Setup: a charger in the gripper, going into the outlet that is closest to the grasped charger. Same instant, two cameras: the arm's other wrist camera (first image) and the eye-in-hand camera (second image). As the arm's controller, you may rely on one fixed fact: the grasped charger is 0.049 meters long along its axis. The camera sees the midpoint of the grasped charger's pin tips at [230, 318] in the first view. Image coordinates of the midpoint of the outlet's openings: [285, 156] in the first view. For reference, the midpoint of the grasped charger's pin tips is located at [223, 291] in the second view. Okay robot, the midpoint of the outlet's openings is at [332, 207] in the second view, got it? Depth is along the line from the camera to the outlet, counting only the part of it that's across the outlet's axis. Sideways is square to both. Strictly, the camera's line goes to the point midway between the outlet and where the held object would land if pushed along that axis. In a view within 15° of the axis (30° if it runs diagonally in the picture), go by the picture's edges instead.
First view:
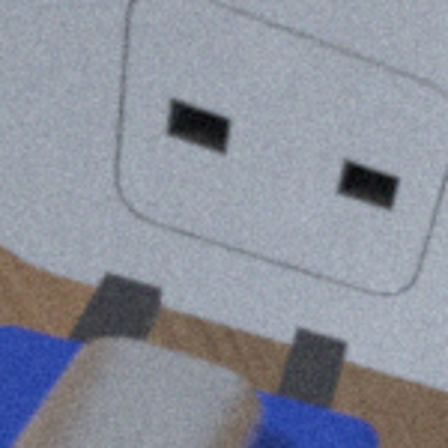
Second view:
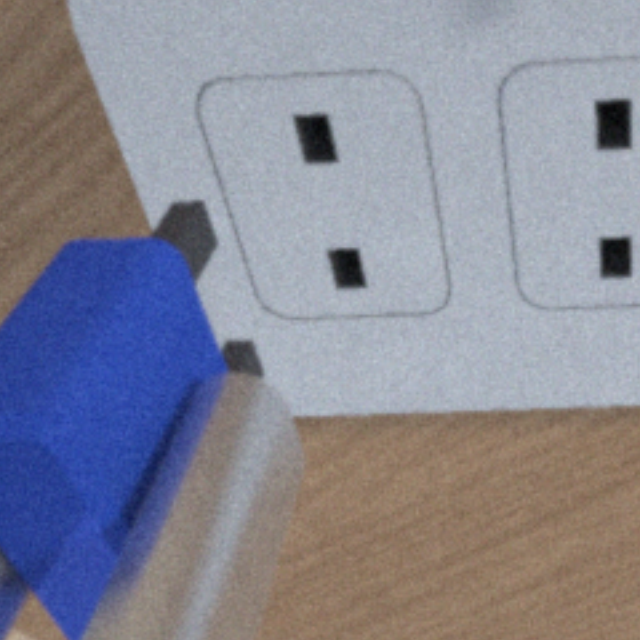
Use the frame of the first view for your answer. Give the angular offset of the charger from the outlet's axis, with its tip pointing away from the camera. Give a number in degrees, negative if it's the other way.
-1

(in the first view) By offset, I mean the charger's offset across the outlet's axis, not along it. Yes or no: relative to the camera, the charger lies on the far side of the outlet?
Yes

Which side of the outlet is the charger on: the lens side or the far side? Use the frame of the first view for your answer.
the far side

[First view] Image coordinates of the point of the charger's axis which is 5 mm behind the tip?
[220, 342]

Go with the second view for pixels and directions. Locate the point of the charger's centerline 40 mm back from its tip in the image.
[110, 505]

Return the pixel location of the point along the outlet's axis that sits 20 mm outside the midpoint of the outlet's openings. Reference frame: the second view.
[305, 276]

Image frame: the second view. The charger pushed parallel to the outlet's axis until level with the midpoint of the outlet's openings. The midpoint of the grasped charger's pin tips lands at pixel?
[264, 211]

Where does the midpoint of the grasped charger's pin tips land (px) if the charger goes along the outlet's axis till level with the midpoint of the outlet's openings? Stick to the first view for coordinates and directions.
[273, 226]
